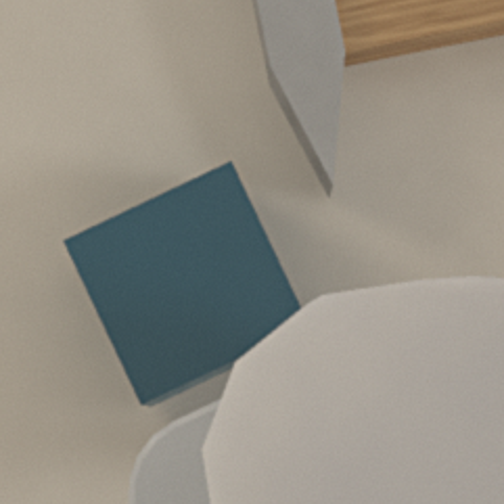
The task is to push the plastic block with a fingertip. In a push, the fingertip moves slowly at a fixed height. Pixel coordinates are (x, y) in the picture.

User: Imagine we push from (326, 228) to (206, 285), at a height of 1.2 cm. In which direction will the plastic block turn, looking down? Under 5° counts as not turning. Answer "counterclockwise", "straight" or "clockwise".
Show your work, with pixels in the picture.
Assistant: In the picture, it goes mostly left.
The center of mass is at (189, 289).
The push's line passes through the center of mass.
Pushing left, through the center of mass, slides it with almost no turn.
Answer: straight
